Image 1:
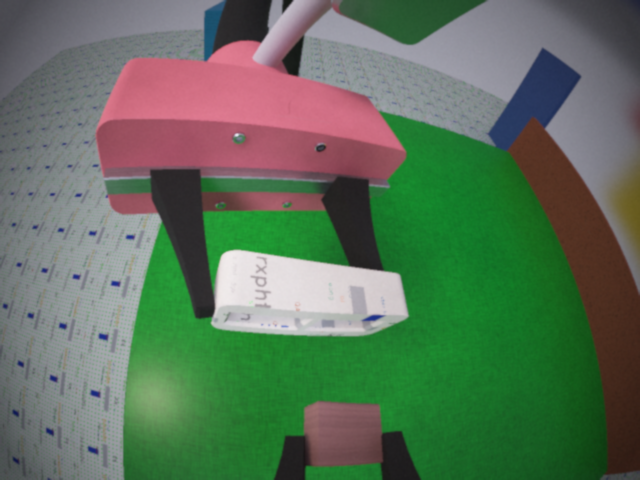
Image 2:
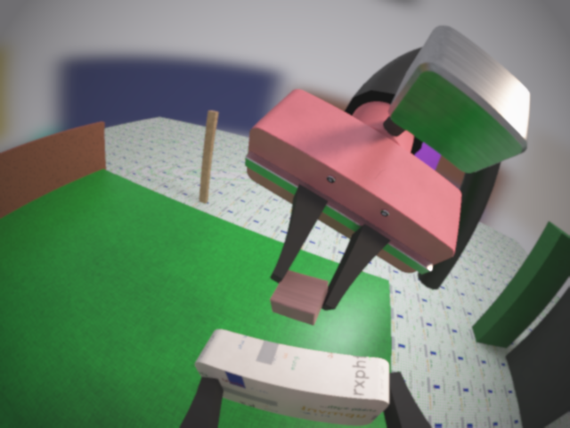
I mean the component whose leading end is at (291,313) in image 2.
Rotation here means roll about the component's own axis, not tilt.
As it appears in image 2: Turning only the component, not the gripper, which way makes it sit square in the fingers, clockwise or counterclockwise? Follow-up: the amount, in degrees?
25° clockwise
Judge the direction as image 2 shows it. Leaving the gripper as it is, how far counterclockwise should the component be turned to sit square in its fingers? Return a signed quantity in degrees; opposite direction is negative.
-25
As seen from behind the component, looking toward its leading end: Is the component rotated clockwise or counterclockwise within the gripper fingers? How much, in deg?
25° clockwise
